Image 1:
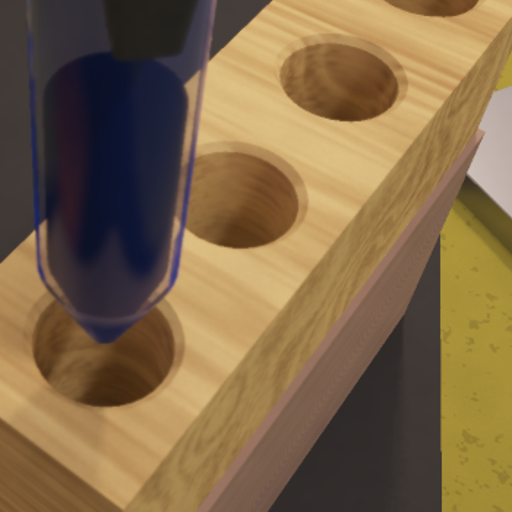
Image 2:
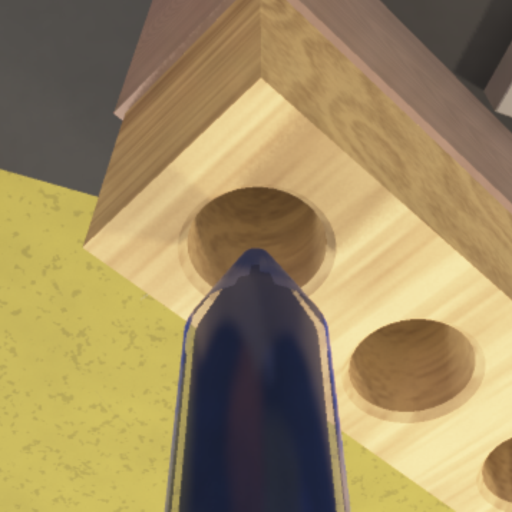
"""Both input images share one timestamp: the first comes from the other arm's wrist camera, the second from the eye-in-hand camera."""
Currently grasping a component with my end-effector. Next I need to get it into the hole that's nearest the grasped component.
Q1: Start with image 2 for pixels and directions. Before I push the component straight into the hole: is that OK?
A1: Yes. It's lined up and straight, so push it straight in.
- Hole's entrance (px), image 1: (103, 338)
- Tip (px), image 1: (104, 330)
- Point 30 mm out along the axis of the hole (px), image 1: (107, 256)
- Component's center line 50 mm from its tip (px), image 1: (111, 176)
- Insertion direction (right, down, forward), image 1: [0.04, 0.67, 0.74]
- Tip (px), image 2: (255, 260)
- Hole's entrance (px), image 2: (257, 251)
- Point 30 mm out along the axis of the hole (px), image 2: (256, 341)
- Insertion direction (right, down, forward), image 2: [0.00, -0.51, 0.86]
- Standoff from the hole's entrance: 3.7 mm
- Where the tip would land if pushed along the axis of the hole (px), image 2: (255, 251)
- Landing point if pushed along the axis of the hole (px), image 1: (103, 339)
